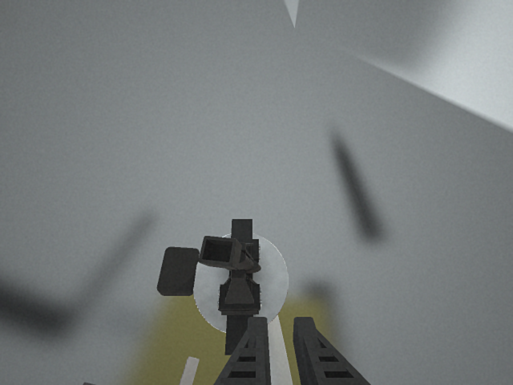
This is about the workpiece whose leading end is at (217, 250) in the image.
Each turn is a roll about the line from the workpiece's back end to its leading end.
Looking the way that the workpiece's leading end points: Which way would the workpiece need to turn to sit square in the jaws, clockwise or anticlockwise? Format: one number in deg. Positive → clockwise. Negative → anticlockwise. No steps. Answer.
+9
